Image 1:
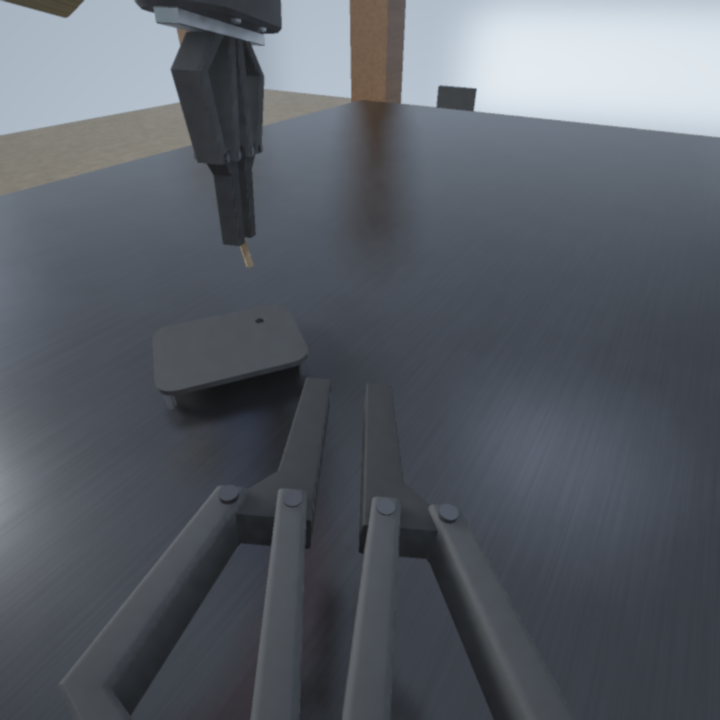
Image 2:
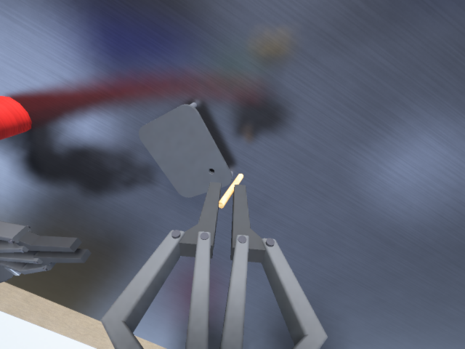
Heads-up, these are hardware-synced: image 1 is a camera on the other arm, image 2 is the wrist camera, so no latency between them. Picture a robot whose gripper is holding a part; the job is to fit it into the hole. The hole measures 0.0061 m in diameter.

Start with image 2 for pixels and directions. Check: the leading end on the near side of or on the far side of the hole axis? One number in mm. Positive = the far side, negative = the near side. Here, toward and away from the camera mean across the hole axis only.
-22

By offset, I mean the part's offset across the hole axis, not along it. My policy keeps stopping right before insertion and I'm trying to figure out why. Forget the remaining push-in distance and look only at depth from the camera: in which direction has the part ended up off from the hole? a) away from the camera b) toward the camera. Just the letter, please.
b

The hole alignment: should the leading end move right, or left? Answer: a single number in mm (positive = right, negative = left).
-27

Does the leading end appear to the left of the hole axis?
no

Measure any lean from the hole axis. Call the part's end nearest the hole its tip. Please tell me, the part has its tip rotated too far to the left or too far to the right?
Too far to the right.

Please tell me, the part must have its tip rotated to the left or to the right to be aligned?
To the left.
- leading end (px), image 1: (249, 265)
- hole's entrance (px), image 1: (259, 320)
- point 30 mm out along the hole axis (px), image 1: (252, 281)
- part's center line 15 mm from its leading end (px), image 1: (244, 247)
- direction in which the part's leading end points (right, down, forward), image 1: [0.06, 0.63, 0.77]
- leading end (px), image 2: (240, 176)
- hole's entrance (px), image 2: (211, 171)
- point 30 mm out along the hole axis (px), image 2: (203, 188)
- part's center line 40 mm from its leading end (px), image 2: (222, 202)
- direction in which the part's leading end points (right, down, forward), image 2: [0.36, -0.46, 0.82]
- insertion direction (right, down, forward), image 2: [0.16, -0.52, 0.84]
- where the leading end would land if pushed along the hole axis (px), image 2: (244, 163)
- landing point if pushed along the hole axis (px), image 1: (255, 294)
